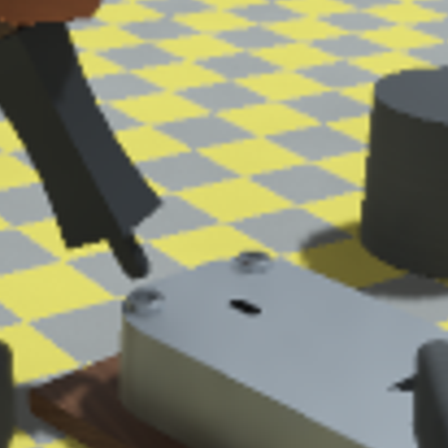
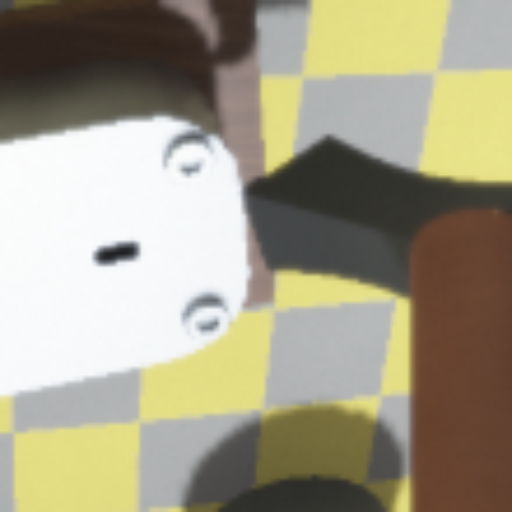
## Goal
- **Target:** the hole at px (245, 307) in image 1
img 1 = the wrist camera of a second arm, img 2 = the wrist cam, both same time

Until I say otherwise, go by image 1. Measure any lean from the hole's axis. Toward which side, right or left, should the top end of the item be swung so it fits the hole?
right
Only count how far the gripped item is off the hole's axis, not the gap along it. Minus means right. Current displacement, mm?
14.9 mm
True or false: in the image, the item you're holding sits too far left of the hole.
True
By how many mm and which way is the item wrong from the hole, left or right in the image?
14.9 mm left
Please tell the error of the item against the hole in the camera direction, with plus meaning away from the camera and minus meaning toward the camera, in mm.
+6.8 mm
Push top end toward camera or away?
toward
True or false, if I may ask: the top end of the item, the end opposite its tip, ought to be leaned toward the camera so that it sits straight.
True
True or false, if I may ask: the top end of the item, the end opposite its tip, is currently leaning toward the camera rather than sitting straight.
False
